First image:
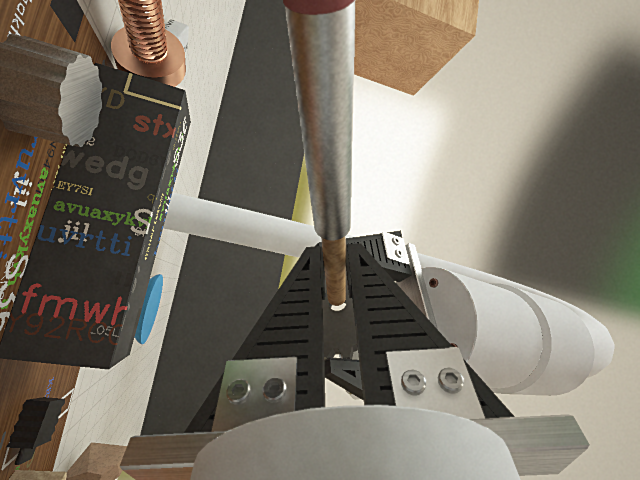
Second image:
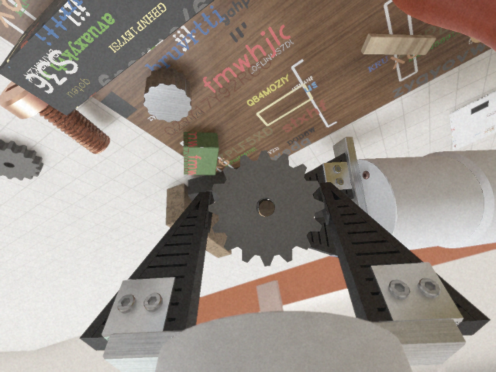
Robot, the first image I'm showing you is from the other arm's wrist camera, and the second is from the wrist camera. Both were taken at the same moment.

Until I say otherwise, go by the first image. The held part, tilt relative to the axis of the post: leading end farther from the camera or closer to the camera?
closer
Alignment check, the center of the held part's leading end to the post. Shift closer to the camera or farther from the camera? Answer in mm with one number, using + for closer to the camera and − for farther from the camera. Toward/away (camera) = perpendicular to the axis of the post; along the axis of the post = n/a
0.7
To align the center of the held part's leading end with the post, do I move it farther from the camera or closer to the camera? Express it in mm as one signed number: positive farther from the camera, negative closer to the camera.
-0.7
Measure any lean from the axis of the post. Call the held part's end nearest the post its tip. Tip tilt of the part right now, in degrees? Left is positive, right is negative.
+5°
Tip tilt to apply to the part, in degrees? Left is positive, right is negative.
-5°
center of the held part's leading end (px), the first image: x=337, y=301
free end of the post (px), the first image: x=336, y=297
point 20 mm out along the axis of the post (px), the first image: x=337, y=316
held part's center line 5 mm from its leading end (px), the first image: x=338, y=306
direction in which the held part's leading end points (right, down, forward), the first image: [-0.15, -0.53, -0.83]
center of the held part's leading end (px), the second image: x=265, y=207
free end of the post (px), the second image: x=266, y=208
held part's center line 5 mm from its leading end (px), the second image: x=265, y=207
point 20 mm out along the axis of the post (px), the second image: x=268, y=202
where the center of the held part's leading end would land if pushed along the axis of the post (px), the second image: x=265, y=209
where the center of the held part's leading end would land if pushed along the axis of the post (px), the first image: x=336, y=296
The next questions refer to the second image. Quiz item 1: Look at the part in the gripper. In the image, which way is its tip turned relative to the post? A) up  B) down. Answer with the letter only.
A
